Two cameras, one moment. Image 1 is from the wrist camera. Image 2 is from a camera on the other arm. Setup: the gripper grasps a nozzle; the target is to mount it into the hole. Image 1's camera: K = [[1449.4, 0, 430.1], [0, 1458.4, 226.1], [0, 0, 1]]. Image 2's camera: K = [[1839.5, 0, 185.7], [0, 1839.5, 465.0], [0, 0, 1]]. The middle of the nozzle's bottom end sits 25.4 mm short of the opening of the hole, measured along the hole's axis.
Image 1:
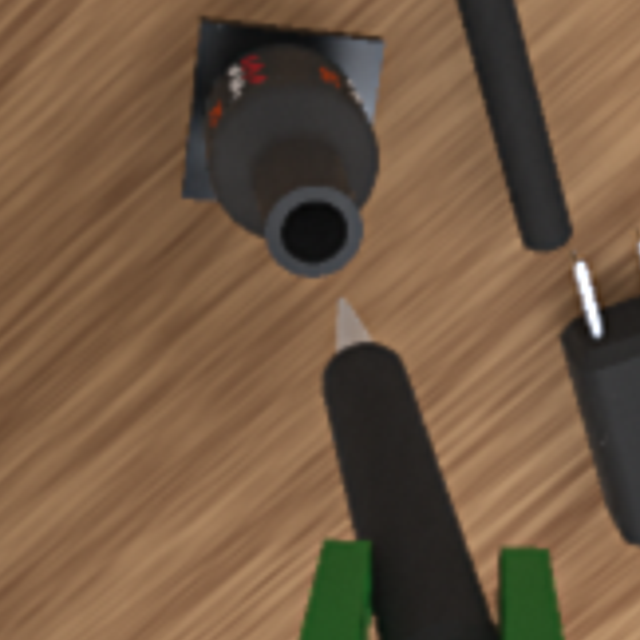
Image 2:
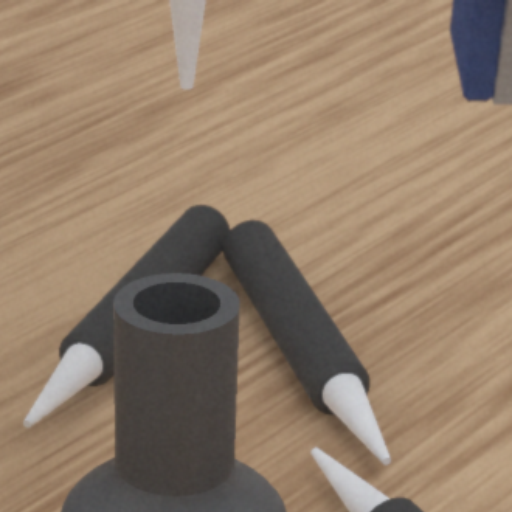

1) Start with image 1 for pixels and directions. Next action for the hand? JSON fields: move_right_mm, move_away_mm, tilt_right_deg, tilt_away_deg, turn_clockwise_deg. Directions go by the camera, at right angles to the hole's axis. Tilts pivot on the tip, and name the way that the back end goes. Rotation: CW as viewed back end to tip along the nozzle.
{"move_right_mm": -0.9, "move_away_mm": 0.1, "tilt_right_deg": 0, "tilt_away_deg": 0, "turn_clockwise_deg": 0}
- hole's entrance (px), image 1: (314, 232)
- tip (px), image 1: (342, 303)
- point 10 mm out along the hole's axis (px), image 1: (322, 259)
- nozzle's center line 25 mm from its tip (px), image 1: (368, 395)
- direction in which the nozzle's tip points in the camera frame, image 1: [-0.17, -0.37, 0.91]
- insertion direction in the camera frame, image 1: [-0.18, -0.37, 0.91]
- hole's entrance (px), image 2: (176, 302)
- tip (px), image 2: (186, 86)
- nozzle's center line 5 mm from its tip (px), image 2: (187, 41)
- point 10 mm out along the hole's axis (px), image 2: (177, 222)
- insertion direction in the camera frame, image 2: [-0.01, 0.83, 0.55]
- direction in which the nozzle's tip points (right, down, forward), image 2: [-0.01, 0.83, 0.56]
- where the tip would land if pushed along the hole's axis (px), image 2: (183, 300)
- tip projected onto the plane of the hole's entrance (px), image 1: (320, 229)
